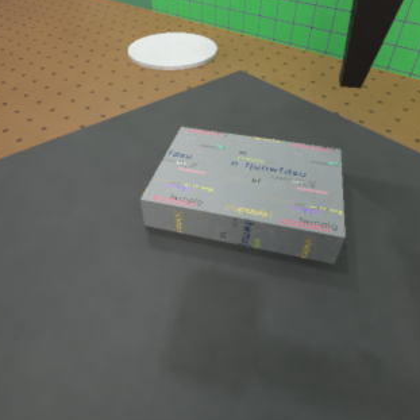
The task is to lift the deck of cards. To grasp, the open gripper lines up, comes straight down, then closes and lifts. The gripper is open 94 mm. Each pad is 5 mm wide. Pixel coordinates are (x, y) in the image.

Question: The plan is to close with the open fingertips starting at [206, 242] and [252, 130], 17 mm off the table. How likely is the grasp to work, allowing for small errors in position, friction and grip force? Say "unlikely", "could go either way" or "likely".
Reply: could go either way
